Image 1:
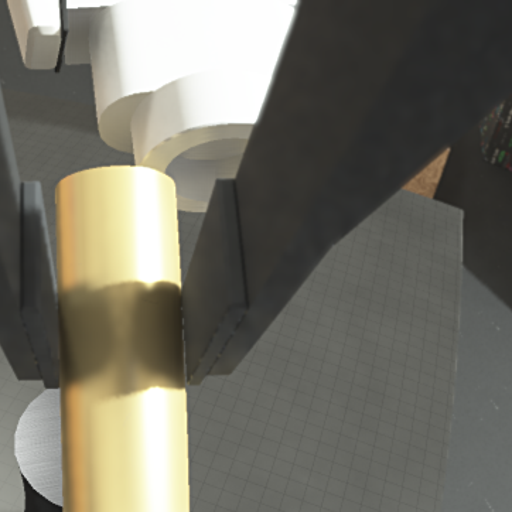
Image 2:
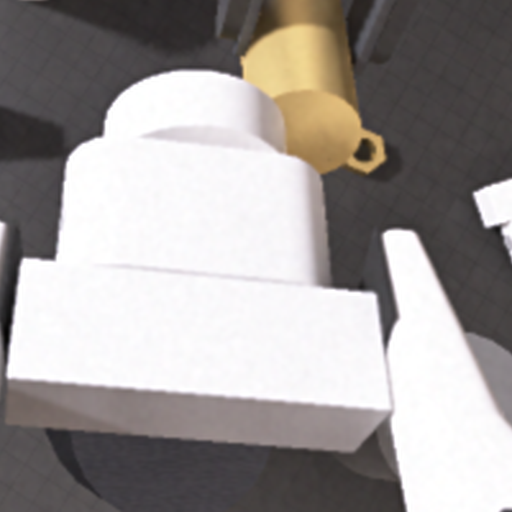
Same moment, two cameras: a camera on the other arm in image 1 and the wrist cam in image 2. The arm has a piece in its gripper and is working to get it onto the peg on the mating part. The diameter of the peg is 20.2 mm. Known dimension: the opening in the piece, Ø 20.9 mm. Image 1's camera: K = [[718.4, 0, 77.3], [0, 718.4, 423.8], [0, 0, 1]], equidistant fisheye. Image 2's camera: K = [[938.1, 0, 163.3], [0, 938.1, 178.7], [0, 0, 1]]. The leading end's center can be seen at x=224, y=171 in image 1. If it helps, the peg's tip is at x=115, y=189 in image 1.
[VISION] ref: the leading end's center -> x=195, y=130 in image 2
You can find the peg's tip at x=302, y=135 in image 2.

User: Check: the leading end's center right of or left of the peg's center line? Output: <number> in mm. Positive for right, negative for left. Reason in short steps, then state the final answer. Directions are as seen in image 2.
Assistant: Leading end at x=195, y=130, peg at x=302, y=135
Gap along the axis ≈ 3.1 mm
Pushed straight on, it lands at x=195, y=118
Its miss has a component of 106.6 px left
Scale that way ≈ 5.84 px/mm
Offset = 106.6 / 5.84 = 18.3 mm
Answer: -18.3

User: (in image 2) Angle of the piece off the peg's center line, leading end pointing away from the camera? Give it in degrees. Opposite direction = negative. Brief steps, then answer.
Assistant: Leading end at x=195, y=130
50 mm back along its center line: x=193, y=413
If it were straight, that would be at x=186, y=382
The difference has a component of 36.2 px away from the camera
At about 4.18 px/mm, that's 36.2 / 4.18 = 8.7 mm
Its tail end leans asin(8.7 / 50) = 10° that way, so its leading end points towards the camera
Answer: -10

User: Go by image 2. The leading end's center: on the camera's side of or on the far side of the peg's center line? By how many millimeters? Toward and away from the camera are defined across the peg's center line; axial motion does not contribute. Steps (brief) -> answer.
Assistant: Image 2: leading end at x=195, y=130, peg at x=302, y=135
Image 1: leading end at x=224, y=171, peg at x=115, y=189
Let g be the gap along the axis, d the offset away from image 2's camera, and s the offset to the right in image 2
s ≈ -18.3 mm
In image 2 it looks -2.6 mm out along the axis: 0.66 g + 0.74 d + 0.06 s = -2.6
In image 1 it looks 2.6 mm out along the axis: 0.93 g - 0.34 d + 0.1 s = 2.6
Solving: g = 3.0 mm, d = -4.7 mm
Answer: camera's side, 4.7 mm
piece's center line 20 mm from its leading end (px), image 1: x=206, y=82
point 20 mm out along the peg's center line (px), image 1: x=110, y=86
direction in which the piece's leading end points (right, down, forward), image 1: [0.07, 0.98, -0.21]
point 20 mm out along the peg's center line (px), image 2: x=310, y=219
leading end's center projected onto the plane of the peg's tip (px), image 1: x=225, y=188
